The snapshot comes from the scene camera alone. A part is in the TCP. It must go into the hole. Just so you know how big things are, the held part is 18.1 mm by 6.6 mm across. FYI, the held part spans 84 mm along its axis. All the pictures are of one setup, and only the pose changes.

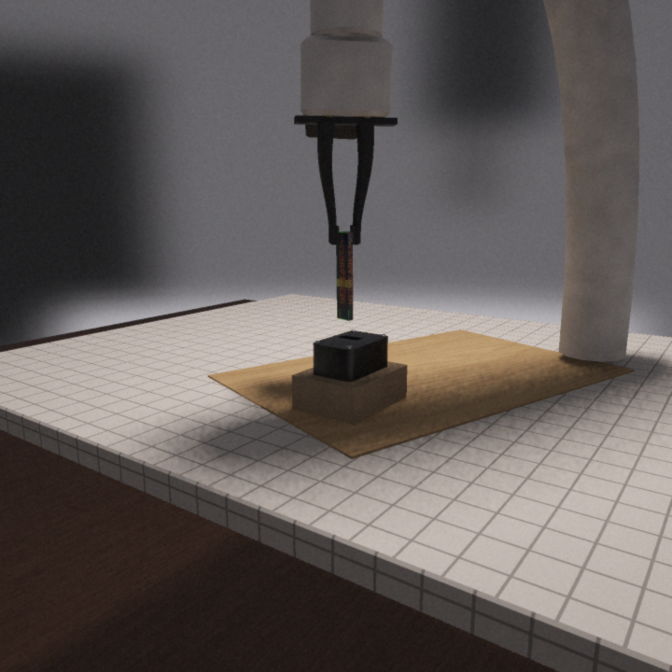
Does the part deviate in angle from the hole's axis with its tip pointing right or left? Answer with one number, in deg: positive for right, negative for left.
1
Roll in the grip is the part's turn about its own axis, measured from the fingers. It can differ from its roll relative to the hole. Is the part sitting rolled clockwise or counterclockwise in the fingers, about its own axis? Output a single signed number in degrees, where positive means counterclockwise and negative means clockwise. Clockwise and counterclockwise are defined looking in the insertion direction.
29
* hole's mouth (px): (350, 337)
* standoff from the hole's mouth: 19.8 mm

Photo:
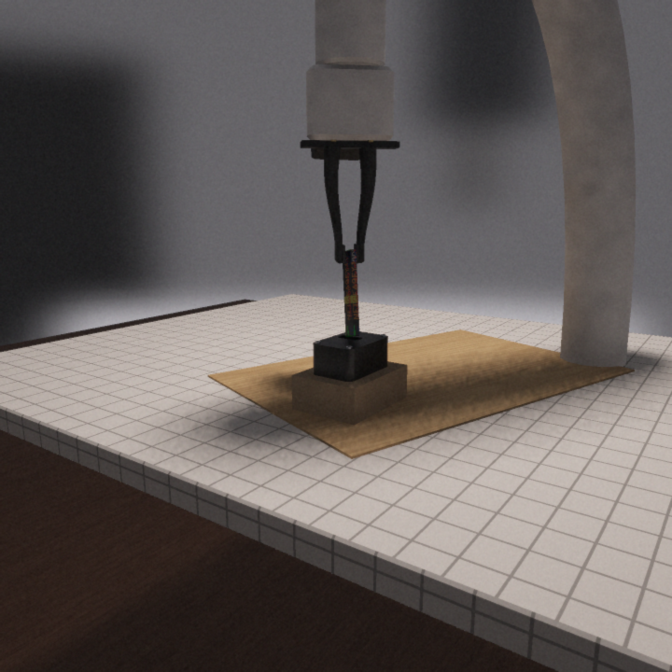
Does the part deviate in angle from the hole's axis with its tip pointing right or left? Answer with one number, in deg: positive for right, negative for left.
3
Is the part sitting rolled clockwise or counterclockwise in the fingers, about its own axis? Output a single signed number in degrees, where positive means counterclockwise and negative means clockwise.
19
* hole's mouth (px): (350, 337)
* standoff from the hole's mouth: 2.9 mm

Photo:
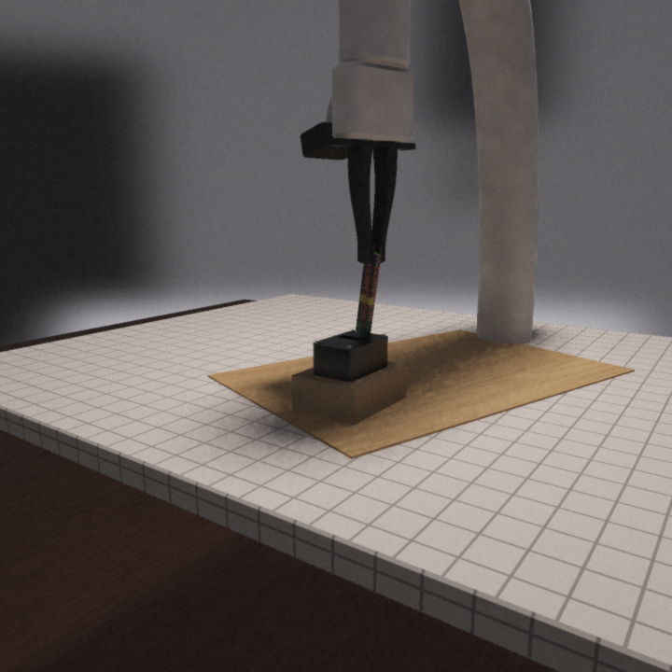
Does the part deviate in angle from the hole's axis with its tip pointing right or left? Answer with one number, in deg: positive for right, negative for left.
-6
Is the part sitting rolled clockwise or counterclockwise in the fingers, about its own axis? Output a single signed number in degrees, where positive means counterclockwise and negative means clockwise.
0
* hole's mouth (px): (350, 337)
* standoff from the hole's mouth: 1.4 mm

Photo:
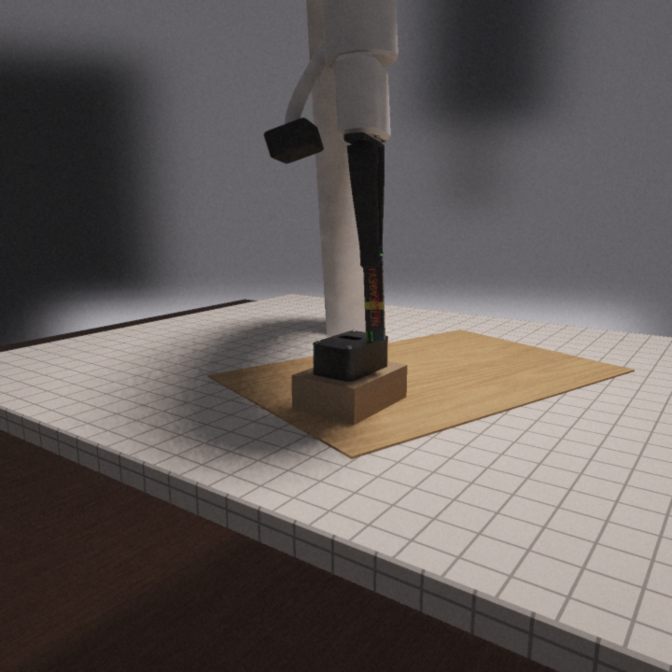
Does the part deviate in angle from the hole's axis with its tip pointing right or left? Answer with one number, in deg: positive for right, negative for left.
3
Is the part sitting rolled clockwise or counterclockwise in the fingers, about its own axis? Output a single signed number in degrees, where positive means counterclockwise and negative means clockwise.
0
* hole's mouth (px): (350, 337)
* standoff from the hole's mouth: 0.6 mm

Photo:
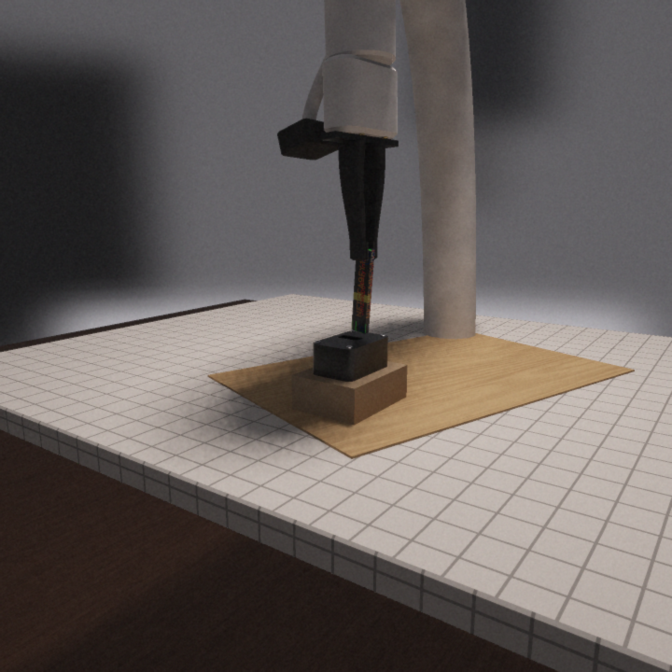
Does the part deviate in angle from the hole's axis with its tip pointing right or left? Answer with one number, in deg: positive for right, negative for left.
-3
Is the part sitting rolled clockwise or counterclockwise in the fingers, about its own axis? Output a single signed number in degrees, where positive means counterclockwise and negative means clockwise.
0
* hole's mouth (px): (350, 337)
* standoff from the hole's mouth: 4.9 mm

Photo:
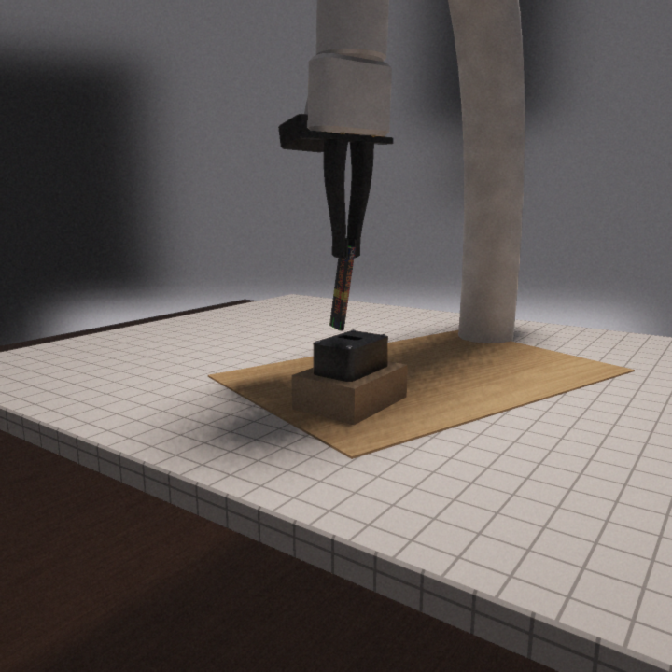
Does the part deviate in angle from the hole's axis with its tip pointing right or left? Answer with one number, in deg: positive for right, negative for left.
-7
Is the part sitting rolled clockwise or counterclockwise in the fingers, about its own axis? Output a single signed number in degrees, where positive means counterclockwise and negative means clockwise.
0
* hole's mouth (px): (350, 337)
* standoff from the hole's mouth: 7.0 mm

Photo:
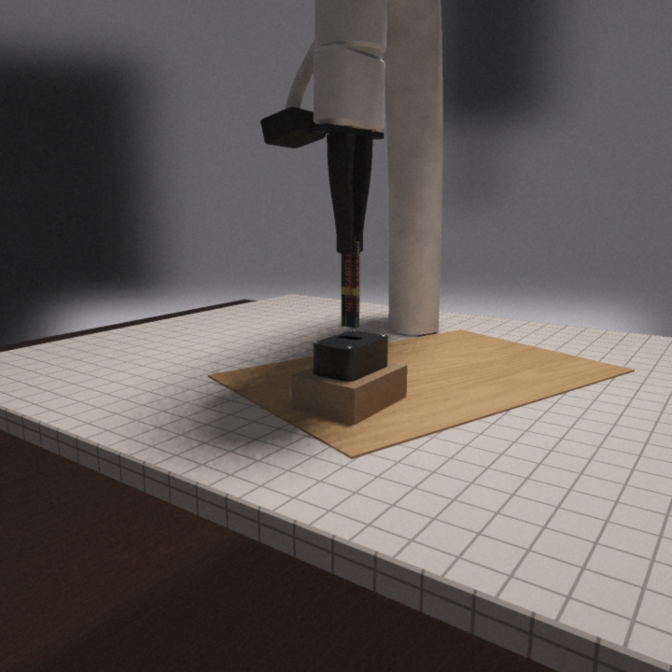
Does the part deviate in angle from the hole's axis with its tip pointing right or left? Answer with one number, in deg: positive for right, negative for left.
0
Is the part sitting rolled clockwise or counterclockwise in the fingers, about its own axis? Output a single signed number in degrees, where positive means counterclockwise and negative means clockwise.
0
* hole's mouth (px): (350, 337)
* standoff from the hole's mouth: 11.0 mm

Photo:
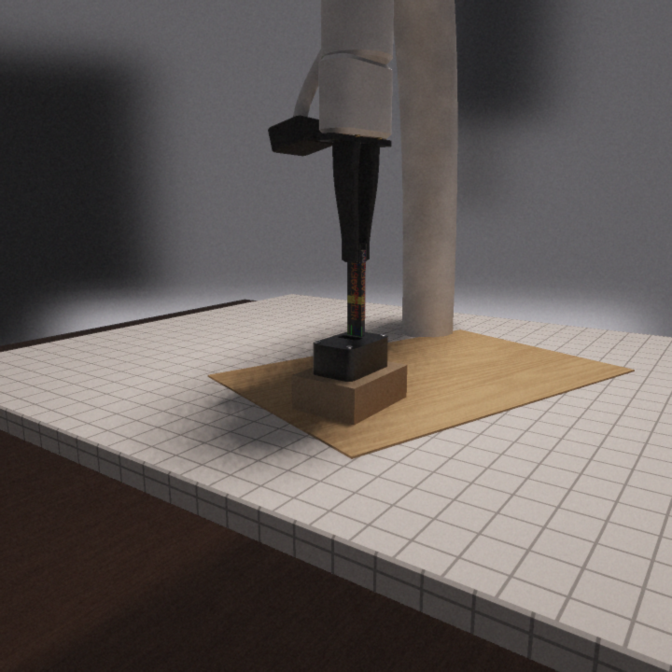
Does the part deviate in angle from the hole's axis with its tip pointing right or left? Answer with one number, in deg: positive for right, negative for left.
0
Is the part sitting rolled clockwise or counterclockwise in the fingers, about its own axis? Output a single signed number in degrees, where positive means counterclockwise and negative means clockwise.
-4
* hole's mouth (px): (350, 337)
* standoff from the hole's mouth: 3.3 mm
